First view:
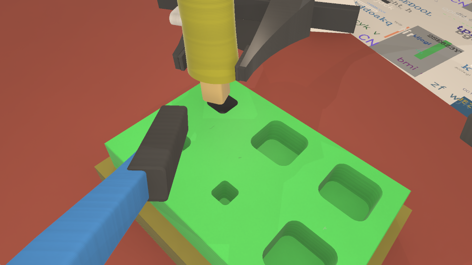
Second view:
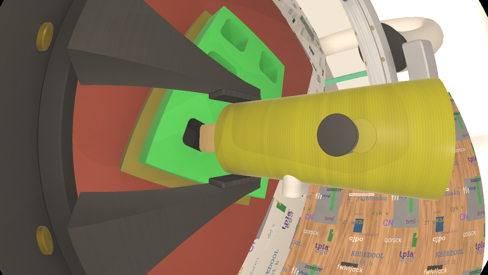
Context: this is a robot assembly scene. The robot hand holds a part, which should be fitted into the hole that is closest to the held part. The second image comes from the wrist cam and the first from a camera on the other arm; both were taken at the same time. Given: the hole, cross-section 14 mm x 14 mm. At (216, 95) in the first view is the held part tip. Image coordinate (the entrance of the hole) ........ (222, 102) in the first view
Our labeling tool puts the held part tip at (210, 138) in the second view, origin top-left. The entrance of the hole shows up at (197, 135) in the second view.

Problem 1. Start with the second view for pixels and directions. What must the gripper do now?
Tilt the part's tail end 6° toward the top of the picture, pivoting on its tip. Twist it 21° clockwise, as seen from its tail end. Shift the part 3 mm toward the top of the picture and 2 mm to the near side. Then guide it straight in.
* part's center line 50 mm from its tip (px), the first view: (205, 5)
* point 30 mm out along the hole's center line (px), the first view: (223, 58)
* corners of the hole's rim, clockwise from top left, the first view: (204, 102), (222, 90), (240, 102), (222, 115)
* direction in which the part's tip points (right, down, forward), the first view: [0.05, 0.67, 0.74]
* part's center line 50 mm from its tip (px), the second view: (319, 138)
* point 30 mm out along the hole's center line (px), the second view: (240, 125)
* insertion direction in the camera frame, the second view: [-0.70, 0.10, 0.71]
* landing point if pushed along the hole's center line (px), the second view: (202, 139)
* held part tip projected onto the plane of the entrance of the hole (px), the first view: (216, 104)
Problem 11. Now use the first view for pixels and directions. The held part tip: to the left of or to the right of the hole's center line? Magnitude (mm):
left, 3 mm
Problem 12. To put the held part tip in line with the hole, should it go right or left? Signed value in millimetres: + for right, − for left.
3
